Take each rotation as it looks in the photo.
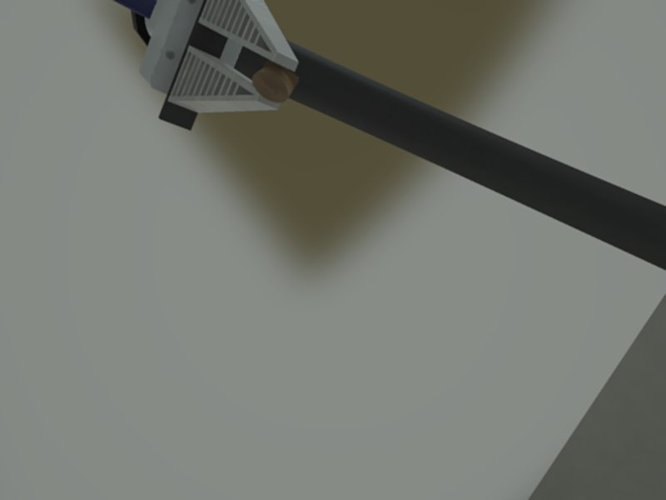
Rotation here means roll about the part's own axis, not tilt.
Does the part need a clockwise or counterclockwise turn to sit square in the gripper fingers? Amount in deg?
10 degrees counterclockwise
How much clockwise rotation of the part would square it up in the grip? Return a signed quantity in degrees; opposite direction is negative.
-10
